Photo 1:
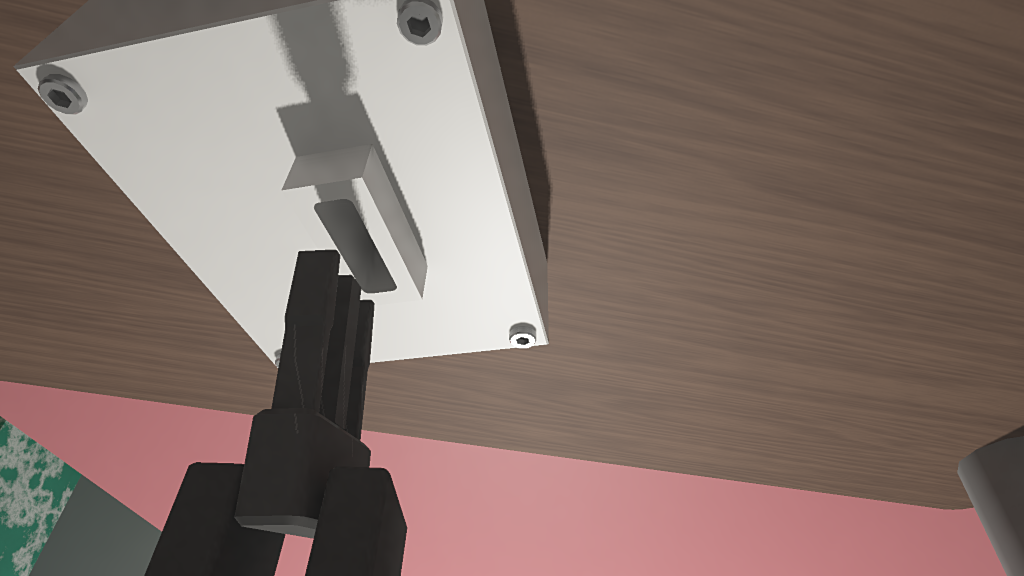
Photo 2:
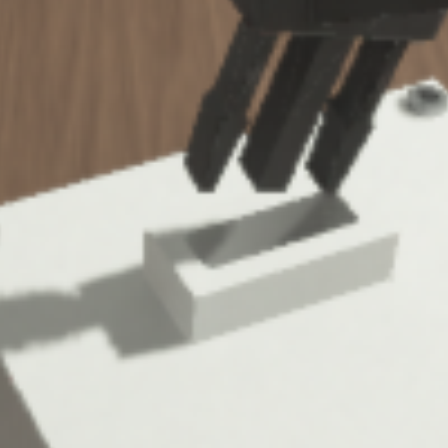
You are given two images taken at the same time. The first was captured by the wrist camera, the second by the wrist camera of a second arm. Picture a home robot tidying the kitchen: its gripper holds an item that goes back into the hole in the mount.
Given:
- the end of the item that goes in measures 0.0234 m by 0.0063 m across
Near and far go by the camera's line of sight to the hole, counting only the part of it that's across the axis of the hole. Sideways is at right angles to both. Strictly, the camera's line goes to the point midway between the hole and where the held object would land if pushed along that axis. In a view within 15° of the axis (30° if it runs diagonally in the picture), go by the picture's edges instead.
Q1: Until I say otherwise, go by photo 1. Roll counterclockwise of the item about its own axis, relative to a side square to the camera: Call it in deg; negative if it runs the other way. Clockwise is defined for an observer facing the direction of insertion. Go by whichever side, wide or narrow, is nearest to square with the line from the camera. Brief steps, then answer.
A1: Across its leading end, its midline runs from (322, 281) to (357, 279)
Square to the camera, that would run from (320, 277) to (358, 282)
So it's rolled about 23° counterclockwise
So: 23
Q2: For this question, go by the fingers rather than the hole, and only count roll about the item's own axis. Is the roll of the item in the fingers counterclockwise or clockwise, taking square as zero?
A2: counterclockwise
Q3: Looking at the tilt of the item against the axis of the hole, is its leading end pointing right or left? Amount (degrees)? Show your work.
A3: Leading end at (339, 280)
30 mm back along its center line: (315, 457)
If it were straight, that would be at (293, 438)
The difference has a component of 27.1 px right
At about 7.12 px/mm, that's 27.1 / 7.12 = 3.8 mm
Its rear end leans asin(3.8 / 30) = 7° that way, so its leading end points left
So: left, 7 degrees
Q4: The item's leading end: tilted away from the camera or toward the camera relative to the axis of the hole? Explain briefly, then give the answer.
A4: If it were straight, the item would be seen about 50° from end-on
It's seen about 64° from end-on
Its rear end leans 64 - 50 = 14° away from the camera, so its leading end points toward the camera
So: toward
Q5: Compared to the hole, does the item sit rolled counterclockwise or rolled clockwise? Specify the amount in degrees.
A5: clockwise, 7 degrees
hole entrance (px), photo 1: (358, 250)
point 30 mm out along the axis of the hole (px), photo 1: (320, 386)
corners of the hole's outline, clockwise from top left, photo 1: (310, 203), (350, 197), (399, 290), (364, 294)
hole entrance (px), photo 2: (271, 228)
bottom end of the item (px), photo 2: (259, 179)
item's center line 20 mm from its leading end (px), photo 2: (313, 58)
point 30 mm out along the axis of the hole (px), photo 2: (294, 58)
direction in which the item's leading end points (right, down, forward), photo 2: [-0.22, 0.81, 0.53]
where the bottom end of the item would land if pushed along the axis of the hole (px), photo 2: (253, 233)
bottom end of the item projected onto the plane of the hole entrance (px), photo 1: (351, 238)
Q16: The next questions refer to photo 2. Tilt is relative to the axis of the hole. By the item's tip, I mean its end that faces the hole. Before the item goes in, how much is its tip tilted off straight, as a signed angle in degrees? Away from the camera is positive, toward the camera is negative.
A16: -8°
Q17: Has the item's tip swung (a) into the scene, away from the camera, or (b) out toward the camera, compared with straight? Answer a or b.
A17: b
